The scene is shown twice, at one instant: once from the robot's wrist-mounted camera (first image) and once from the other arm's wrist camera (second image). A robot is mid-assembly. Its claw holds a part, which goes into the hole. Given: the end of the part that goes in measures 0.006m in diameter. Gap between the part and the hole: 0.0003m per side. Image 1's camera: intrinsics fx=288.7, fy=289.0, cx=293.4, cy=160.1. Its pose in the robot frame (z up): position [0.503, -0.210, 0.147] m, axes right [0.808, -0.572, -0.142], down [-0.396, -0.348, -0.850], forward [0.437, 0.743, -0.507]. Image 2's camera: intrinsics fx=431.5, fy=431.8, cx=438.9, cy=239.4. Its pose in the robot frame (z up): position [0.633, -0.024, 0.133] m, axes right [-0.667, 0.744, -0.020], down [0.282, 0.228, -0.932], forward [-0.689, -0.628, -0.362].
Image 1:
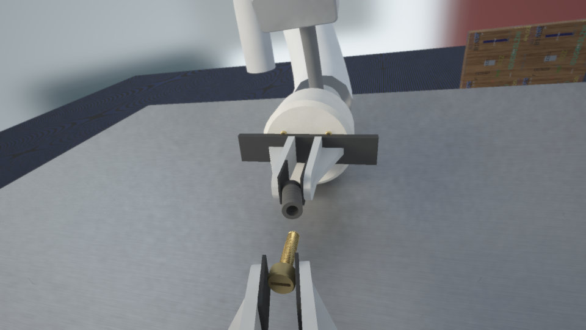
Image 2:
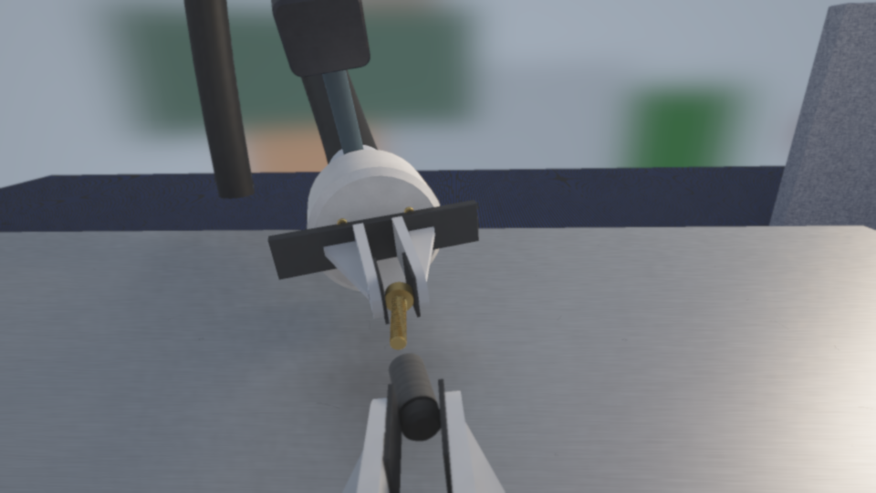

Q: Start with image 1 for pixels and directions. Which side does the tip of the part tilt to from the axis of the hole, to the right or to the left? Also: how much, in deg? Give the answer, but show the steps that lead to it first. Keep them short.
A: Tip at (293, 235)
20 mm back along its center line: (285, 266)
If it were straight, that would be at (294, 268)
The difference has a component of 9.2 px to the left
At about 2.38 px/mm, that's 9.2 / 2.38 = 3.9 mm
Its tail end leans asin(3.9 / 20) = 11° that way, so its tip points to the right
Answer: 11° right

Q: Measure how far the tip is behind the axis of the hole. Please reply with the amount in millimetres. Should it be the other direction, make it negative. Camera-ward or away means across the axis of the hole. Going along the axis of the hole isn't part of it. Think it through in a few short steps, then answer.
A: Image 1: tip at (293, 235), hole at (292, 210)
Image 2: tip at (398, 344), hole at (406, 367)
Let g be the gap along the axis, d the offset away from image 1's camera, and s the offset to the right in image 1
s ≈ 0.3 mm
In image 1 it looks 11.9 mm out along the axis: 0.59 g + 0.81 d = 11.9
In image 2 it looks 8.4 mm out along the axis: 0.67 g - 0.74 d + 0.04 s = 8.4
Solving: g = 15.9 mm, d = 3.1 mm
Answer: 3.1

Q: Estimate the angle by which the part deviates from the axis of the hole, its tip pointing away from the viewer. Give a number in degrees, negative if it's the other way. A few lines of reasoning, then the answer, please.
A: Tip at (293, 235)
20 mm back along its center line: (285, 266)
If it were straight, that would be at (294, 268)
The difference has a component of 1.7 px toward the viewer
At about 1.74 px/mm, that's 1.7 / 1.74 = 1.0 mm
Its tail end leans asin(1.0 / 20) = 3° that way, so its tip points away from the viewer
Answer: 3
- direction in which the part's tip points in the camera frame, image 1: [0.17, -0.40, 0.90]
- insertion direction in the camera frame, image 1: [-0.02, -0.45, 0.90]
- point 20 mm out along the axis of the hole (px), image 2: (395, 329)
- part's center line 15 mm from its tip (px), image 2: (398, 316)
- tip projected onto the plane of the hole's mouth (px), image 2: (406, 375)
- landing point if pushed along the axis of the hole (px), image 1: (293, 215)
